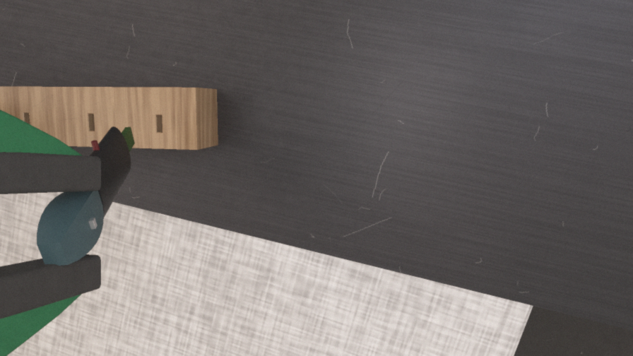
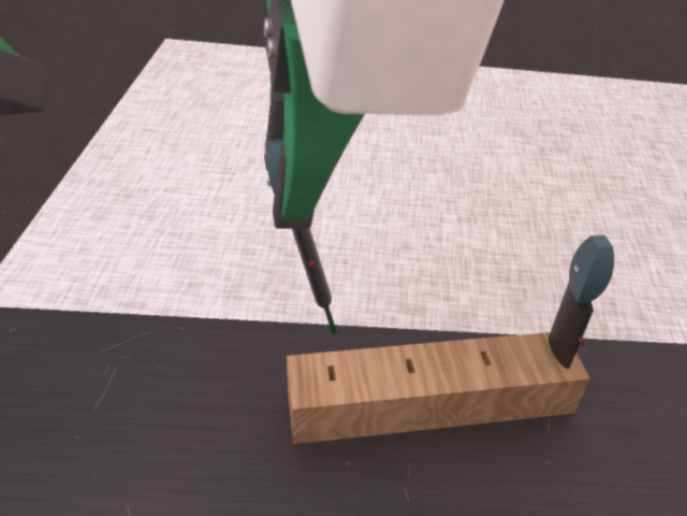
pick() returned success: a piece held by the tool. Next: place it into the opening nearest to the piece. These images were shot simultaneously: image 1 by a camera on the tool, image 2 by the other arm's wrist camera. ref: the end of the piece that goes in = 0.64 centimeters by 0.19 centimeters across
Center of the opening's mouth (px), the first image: [159, 123]
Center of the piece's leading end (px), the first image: [130, 135]
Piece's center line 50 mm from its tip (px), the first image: [82, 208]
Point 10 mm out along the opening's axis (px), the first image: [146, 124]
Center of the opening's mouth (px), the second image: [331, 372]
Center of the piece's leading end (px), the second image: [333, 329]
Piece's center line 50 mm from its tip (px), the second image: [291, 201]
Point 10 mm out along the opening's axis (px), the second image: [332, 355]
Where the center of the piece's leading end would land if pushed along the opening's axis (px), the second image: [332, 365]
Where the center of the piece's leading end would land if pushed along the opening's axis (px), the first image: [158, 131]
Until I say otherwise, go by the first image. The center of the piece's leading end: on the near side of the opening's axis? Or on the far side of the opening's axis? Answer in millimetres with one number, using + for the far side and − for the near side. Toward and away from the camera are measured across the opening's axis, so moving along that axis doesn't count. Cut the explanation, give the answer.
1
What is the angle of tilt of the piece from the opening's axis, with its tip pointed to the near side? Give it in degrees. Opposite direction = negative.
-14
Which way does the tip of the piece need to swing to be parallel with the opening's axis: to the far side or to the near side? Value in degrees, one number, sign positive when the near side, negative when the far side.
14
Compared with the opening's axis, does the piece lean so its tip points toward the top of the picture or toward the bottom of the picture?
Up
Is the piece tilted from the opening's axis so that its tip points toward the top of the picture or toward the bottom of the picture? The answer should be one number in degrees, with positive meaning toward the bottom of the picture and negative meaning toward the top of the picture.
-21
